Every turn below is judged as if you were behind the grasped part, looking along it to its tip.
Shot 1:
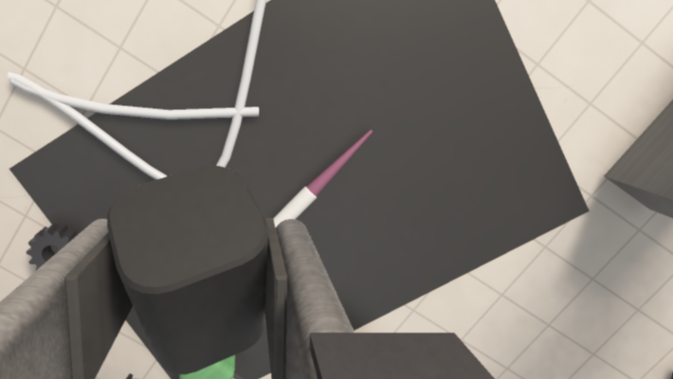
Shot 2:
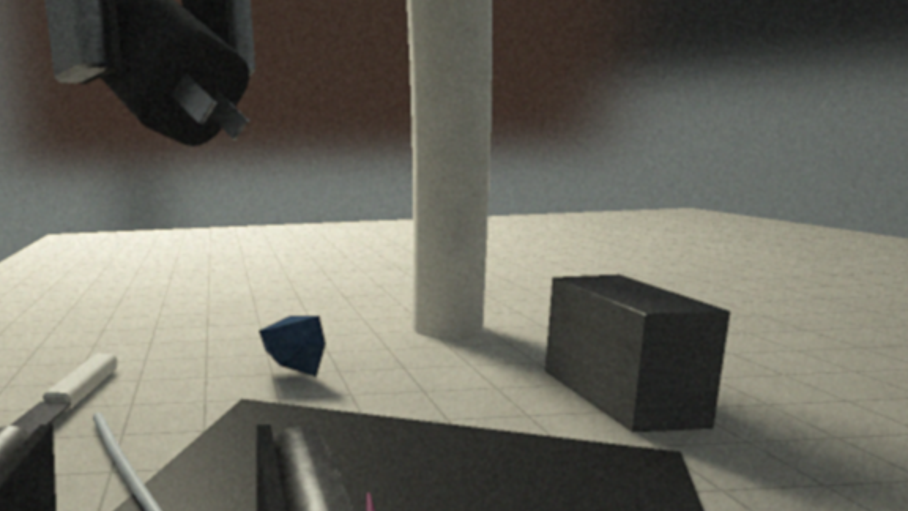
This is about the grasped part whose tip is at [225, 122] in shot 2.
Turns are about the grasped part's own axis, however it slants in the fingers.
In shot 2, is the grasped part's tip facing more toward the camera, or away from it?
Toward

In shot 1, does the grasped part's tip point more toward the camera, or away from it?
Away

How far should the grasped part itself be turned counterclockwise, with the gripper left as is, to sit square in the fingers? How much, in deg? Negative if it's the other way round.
-23

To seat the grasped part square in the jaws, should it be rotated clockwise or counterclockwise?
Clockwise
